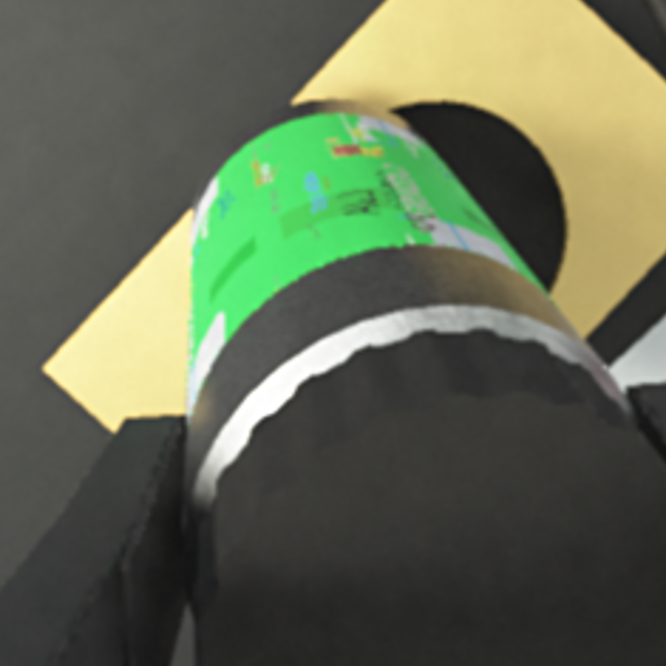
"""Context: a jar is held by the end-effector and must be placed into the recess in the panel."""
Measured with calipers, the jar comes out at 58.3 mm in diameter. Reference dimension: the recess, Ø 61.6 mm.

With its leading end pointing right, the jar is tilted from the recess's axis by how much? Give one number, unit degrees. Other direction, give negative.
-8
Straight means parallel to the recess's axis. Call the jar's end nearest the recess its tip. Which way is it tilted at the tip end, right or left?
left
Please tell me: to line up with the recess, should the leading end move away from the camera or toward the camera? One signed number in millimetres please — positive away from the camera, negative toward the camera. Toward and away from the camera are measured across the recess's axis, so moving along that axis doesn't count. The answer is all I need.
+9
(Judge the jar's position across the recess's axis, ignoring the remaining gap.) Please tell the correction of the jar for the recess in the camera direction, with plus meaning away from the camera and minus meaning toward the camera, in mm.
+9 mm
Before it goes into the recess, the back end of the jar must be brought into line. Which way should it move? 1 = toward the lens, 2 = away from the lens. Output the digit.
1
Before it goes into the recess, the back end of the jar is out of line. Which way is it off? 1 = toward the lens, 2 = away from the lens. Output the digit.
2
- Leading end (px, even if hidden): (322, 221)
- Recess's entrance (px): (437, 230)
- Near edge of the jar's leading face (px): (305, 106)
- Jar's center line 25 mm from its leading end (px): (340, 273)
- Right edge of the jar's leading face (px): (438, 193)
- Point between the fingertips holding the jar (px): (411, 476)
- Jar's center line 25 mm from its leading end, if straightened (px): (320, 256)
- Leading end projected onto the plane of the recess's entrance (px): (323, 212)
